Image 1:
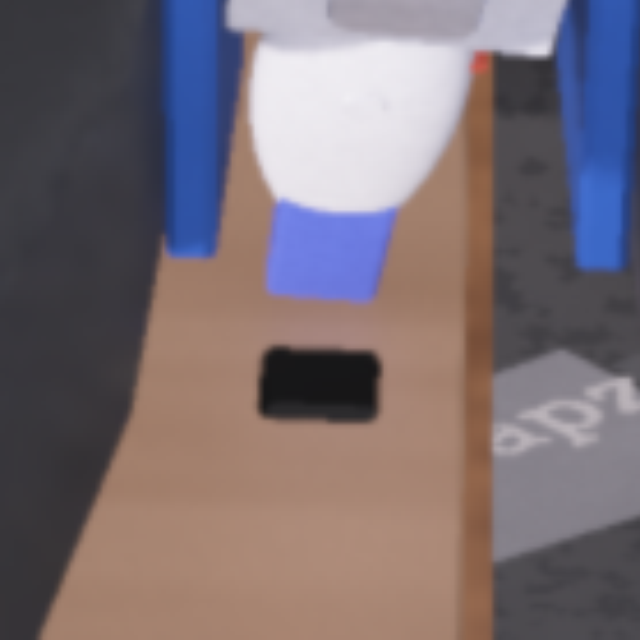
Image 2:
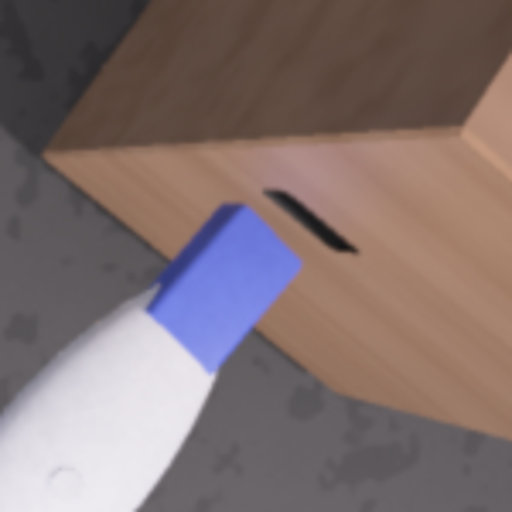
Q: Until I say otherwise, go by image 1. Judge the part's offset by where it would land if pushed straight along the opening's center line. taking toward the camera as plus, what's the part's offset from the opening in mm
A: -6.6 mm
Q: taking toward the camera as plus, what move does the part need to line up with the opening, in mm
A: +6.6 mm
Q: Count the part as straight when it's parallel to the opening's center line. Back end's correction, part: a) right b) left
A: b
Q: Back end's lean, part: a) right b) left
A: a
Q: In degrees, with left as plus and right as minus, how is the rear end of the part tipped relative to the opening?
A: -6°
